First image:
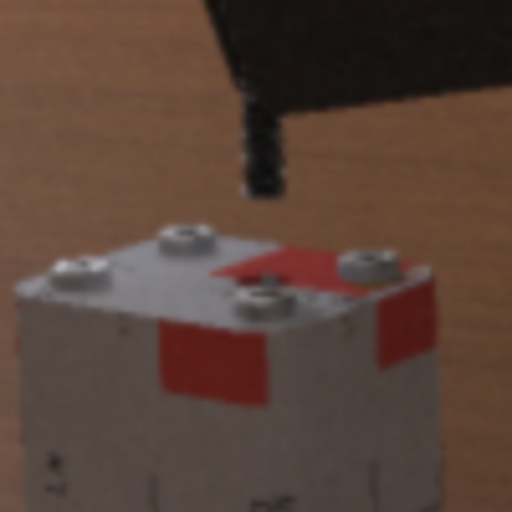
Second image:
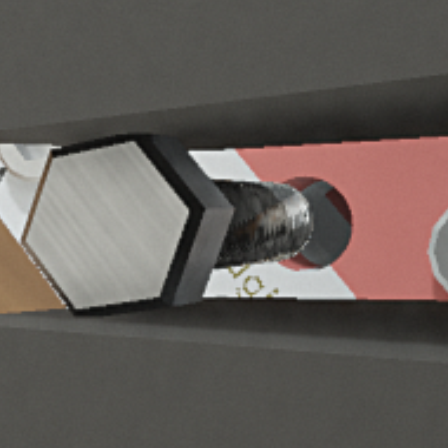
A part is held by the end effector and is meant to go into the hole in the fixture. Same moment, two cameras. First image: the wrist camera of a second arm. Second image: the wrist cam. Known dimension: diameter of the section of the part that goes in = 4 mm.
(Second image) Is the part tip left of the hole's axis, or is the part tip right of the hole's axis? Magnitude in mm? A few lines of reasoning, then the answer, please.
Tip at (274, 222), hole at (304, 224)
Gap along the axis ≈ 7.6 mm
Pushed straight in, it lands at (313, 221)
Its miss has a component of 9.4 px right
Scale that way ≈ 18.29 px/mm
Offset = 9.4 / 18.29 = 0.5 mm
So: 0.5 mm right

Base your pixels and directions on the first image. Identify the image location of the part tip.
(265, 196)

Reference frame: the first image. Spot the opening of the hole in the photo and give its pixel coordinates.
(263, 281)

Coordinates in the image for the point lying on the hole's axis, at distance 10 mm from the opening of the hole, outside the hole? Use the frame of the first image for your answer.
(258, 170)

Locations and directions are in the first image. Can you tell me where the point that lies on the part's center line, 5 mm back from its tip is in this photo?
(263, 140)

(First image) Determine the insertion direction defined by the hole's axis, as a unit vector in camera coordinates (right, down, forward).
[0.04, 1.00, 0.04]

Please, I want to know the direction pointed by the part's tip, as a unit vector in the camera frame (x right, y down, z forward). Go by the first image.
[0.04, 1.00, 0.04]

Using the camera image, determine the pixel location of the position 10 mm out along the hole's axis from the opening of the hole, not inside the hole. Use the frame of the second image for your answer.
(250, 225)

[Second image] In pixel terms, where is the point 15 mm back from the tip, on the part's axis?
(168, 224)

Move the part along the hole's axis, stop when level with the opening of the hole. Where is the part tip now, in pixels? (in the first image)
(268, 280)
